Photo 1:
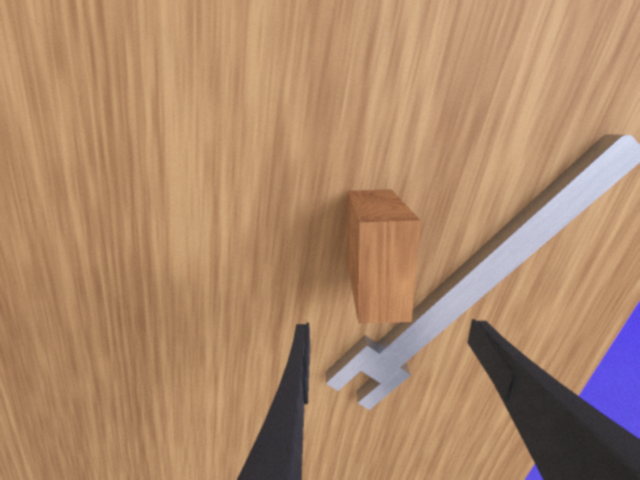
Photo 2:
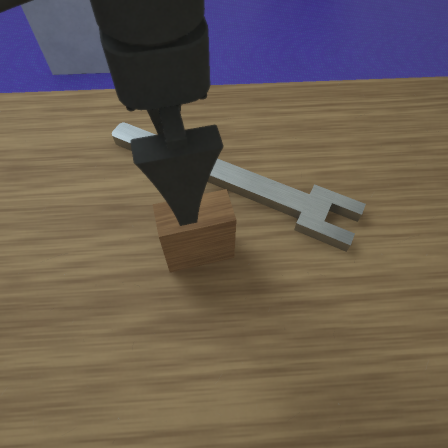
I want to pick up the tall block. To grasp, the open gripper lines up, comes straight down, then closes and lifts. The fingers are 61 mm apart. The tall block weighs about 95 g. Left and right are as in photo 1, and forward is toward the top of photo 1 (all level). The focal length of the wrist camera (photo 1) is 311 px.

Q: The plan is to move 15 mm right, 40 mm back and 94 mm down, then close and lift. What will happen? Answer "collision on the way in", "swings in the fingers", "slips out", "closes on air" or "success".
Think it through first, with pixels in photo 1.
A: Open fingertips: (336, 293) and (421, 291)
Their height above the table: 41 mm
Way in: clear.
The fingers overlap it by 33 mm from their tips.
Width at the pads: 32 mm
Once gripped, the pads press on it head-on.
Weight: about 95 g
Center of mass: (376, 249), 32 mm horizontally from the middle of where it's gripped
The pads can hold that.
Answer: success
